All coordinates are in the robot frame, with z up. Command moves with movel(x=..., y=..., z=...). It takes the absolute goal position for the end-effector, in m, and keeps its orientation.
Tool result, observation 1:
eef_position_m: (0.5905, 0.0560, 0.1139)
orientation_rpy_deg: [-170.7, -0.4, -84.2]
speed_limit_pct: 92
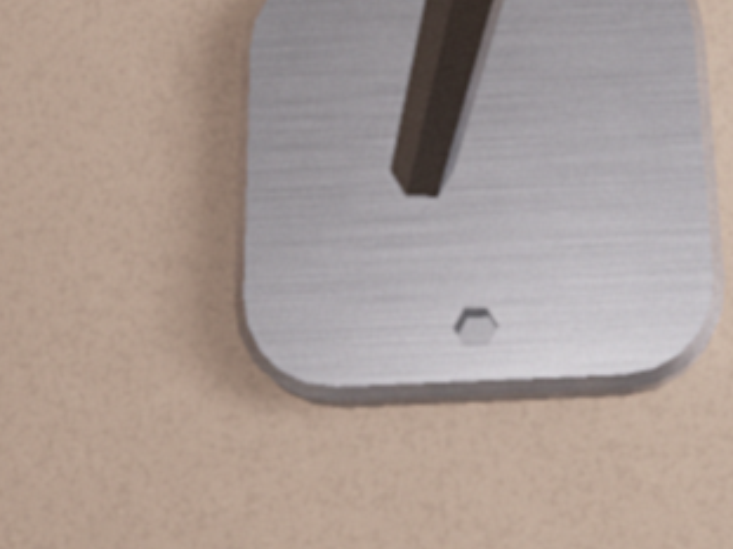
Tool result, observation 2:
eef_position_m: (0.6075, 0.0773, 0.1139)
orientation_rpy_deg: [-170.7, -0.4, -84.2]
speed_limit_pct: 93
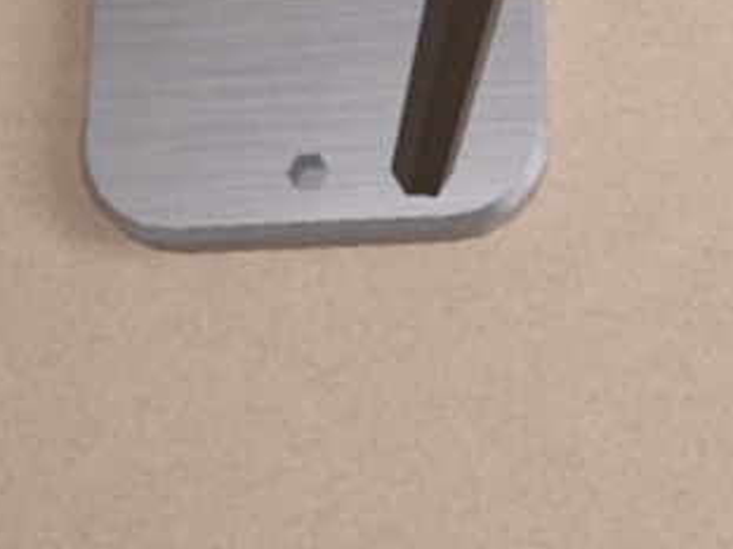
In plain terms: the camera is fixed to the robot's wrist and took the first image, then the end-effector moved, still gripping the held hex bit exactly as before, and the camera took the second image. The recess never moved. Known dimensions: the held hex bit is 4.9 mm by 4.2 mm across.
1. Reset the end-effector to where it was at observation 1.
movel(x=0.5905, y=0.0560, z=0.1139)

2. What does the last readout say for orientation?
[-170.7, -0.4, -84.2]
